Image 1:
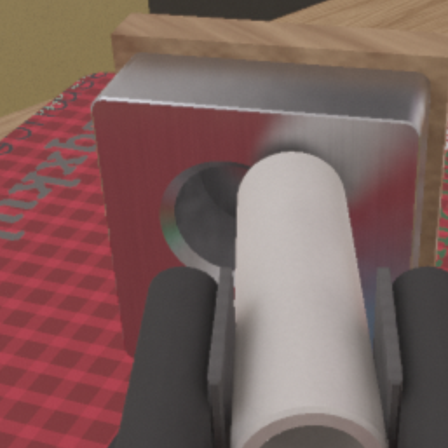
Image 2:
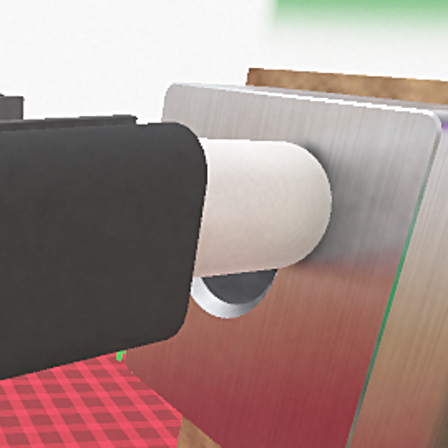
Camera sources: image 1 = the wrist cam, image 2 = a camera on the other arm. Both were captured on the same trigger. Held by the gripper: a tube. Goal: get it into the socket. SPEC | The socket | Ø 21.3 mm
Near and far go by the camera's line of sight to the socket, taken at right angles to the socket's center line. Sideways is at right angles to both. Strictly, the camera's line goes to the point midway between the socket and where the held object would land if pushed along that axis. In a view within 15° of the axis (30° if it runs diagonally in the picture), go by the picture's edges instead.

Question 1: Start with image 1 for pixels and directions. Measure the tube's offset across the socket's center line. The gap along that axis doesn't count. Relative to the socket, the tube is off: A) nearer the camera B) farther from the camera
A

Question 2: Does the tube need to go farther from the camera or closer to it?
Farther from the camera, by 11 mm.

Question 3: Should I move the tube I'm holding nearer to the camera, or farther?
I should move it farther.

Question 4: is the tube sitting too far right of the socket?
yes

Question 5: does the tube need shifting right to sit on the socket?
no

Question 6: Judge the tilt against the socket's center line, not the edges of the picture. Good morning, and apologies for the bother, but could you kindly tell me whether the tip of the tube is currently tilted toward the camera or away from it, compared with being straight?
Away

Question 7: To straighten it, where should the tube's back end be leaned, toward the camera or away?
It should be leaned away from the camera.

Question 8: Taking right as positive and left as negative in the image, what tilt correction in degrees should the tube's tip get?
12°

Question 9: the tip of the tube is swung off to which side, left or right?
left
